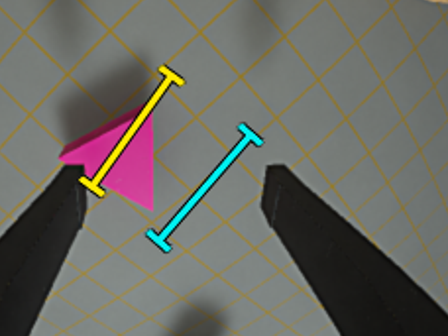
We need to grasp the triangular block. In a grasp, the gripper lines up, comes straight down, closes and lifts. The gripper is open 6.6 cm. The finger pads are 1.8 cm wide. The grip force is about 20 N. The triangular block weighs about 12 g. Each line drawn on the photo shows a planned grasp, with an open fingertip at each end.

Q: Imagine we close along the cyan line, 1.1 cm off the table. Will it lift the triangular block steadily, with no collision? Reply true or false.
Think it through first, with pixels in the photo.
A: Open fingertips: [158, 240] and [250, 134]
Way in: clear.
Between the pads: nothing. They close 0.4 cm to the side of it.
Answer: false
